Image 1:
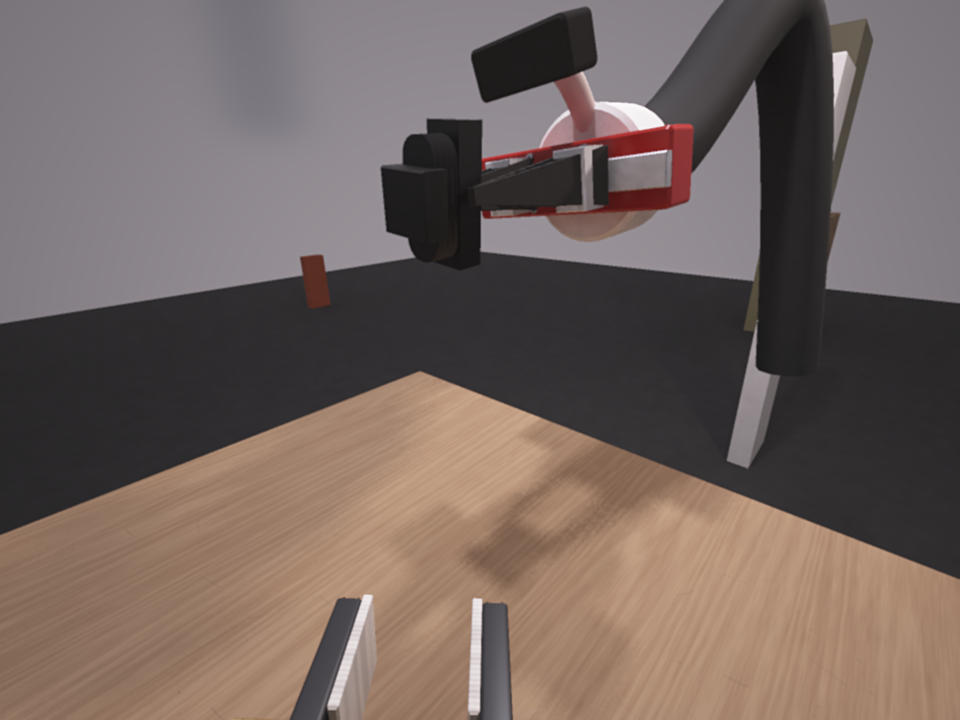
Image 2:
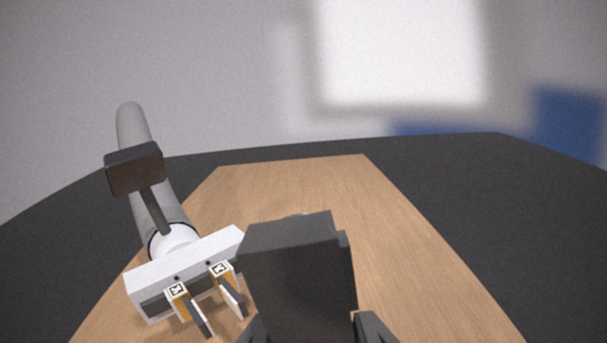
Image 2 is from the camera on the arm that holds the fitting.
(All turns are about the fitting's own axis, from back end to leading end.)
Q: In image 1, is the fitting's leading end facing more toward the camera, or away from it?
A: Toward
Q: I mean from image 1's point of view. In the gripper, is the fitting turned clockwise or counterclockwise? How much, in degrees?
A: Clockwise, 10.9°
